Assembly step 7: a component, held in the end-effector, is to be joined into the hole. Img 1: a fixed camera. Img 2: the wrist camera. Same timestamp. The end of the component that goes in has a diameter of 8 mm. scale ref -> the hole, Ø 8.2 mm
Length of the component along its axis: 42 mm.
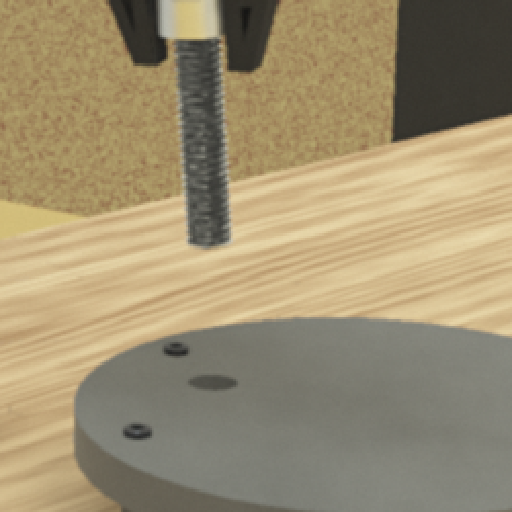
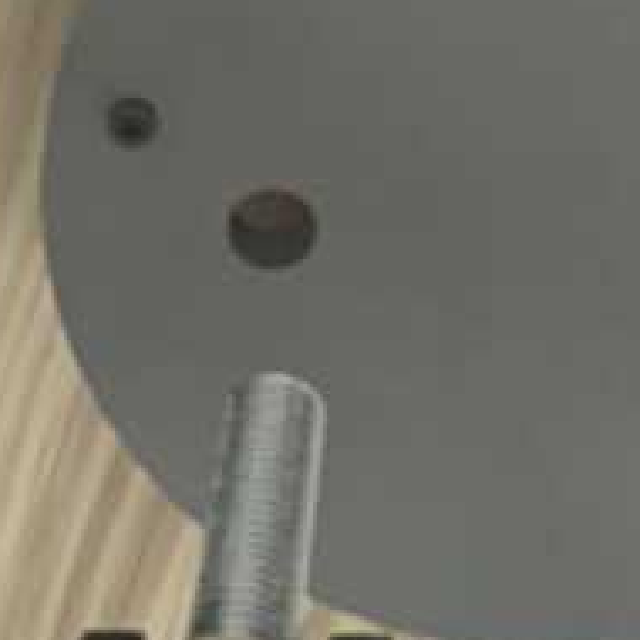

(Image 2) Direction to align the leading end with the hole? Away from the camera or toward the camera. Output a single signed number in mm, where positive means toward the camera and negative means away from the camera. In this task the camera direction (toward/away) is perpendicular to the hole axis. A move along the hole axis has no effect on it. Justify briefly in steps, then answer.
Image 2: leading end at (276, 412), hole at (272, 229)
Image 1: leading end at (210, 243), hole at (213, 382)
Let g be the gap along the axis, d the offset away from image 2's camera, and s the offset to the right in image 2
s ≈ 0.3 mm
In image 2 it looks 14.5 mm out along the axis: 0.47 g + 0.88 d = 14.5
In image 1 it looks 22.8 mm out along the axis: 0.94 g - 0.3 d - 0.14 s = 22.8
Solving: g = 25.3 mm, d = 3.0 mm
=> 3.0
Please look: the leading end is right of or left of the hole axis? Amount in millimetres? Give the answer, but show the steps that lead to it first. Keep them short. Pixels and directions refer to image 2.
Leading end at (276, 412), hole at (272, 229)
Gap along the axis ≈ 25.1 mm
Pushed straight in, it lands at (275, 258)
Its miss has a component of 2.8 px right
Scale that way ≈ 11.07 px/mm
Offset = 2.8 / 11.07 = 0.3 mm
=> Right, 0.3 mm
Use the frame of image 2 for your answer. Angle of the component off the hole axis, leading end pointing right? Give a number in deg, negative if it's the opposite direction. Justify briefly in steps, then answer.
Leading end at (276, 412)
20 mm back along its center line: (253, 568)
If it were straight, that would be at (277, 566)
The difference has a component of 24.0 px left
At about 13.95 px/mm, that's 24.0 / 13.95 = 1.7 mm
Its back end leans asin(1.7 / 20) = 5° that way, so its leading end points right
=> 5
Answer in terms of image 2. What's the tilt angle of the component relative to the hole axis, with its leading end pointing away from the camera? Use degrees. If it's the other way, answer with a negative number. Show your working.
If it were straight, the component would be seen about 33° from end-on
It's seen about 34° from end-on
Its back end leans 34 - 33 = 1° away from the camera, so its leading end points toward the camera
=> -1
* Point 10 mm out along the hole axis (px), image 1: (214, 326)
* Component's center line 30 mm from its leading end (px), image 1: (198, 63)
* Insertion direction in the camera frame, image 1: [-0.06, 0.93, 0.36]
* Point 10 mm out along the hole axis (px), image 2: (272, 285)
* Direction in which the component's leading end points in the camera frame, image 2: [0.10, -0.38, 0.92]
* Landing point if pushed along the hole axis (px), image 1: (206, 387)
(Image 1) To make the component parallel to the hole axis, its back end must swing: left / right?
Right
